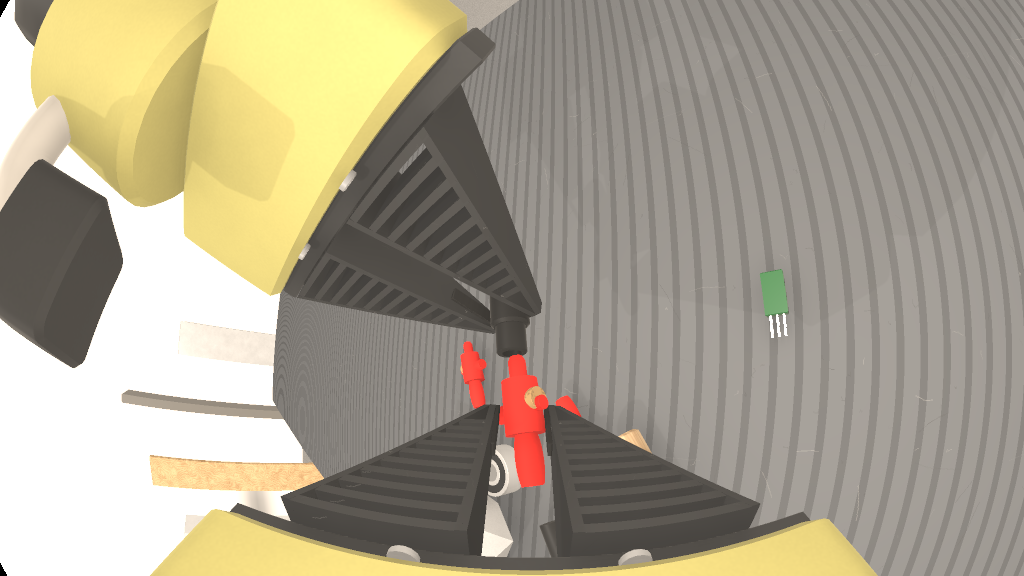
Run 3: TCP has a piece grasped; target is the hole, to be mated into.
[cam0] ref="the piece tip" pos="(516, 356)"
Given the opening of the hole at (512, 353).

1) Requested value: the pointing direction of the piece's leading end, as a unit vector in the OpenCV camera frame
[-0.12, -0.87, 0.48]
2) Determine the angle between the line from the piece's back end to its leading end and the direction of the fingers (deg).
51.1 degrees
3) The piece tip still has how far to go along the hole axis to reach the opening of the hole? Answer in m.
0.0004 m
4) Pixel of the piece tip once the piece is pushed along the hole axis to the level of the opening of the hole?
(515, 355)
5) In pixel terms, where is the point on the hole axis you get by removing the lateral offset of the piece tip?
(512, 354)
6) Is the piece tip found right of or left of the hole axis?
Right
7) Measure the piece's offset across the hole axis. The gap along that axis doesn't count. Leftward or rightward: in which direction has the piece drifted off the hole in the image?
Rightward
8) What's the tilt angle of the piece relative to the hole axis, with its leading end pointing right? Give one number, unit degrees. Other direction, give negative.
-3.3
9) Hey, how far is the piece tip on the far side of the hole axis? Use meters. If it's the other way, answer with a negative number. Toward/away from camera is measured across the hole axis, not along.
0.0024
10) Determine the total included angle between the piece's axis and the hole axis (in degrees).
3.6 degrees
